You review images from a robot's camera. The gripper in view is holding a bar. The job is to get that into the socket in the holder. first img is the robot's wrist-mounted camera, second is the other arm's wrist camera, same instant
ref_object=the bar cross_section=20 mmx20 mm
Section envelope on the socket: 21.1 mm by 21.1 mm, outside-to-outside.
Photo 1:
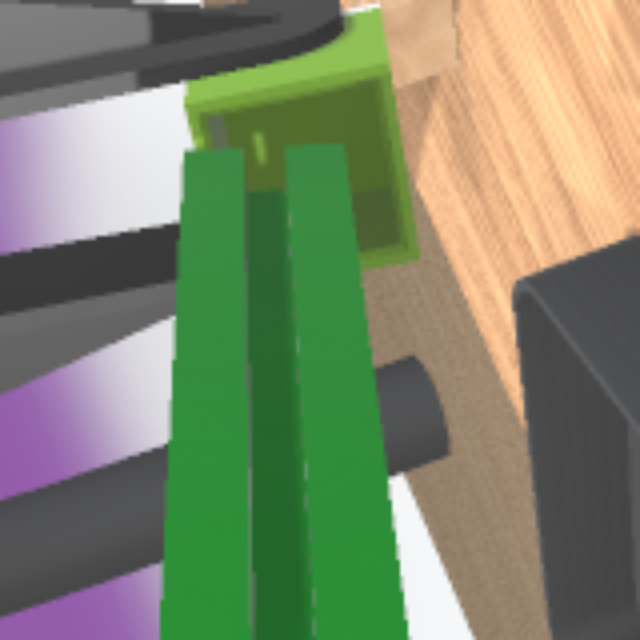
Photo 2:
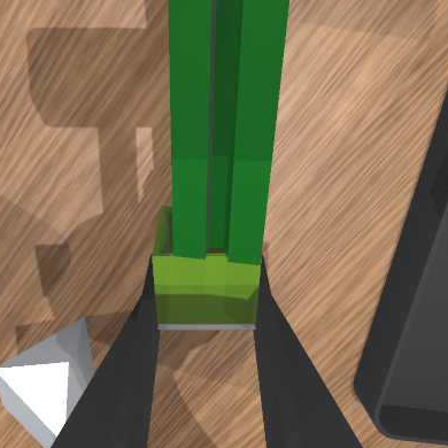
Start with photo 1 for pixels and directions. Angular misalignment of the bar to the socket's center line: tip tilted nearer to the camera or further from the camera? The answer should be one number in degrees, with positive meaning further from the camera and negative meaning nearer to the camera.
-1

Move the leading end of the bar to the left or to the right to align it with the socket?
Right

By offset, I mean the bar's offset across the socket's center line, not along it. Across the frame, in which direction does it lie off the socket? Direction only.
left

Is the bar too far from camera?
Yes

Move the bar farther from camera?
No

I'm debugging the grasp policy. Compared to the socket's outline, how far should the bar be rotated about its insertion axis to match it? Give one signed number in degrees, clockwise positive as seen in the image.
-9°
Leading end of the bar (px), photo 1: (267, 223)
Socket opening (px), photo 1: (306, 185)
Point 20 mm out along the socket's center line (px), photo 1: (309, 253)
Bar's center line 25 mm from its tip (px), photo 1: (271, 317)
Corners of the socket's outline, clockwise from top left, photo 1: (206, 119), (374, 84), (401, 247), (244, 277)
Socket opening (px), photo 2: (206, 229)
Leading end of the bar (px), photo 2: (222, 239)
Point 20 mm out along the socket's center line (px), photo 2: (206, 153)
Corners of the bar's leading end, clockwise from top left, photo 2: (189, 216), (265, 223), (260, 265), (173, 256)
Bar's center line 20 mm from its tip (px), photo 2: (226, 160)
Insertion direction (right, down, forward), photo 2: [0.00, 0.81, 0.58]
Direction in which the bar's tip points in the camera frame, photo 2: [-0.02, 0.82, 0.57]
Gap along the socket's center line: 1 mm
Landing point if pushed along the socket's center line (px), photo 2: (222, 240)
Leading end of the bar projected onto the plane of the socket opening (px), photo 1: (267, 222)

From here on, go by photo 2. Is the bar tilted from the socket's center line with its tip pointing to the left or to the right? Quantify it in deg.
Left, 1°

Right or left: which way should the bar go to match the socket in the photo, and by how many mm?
Left, 4 mm
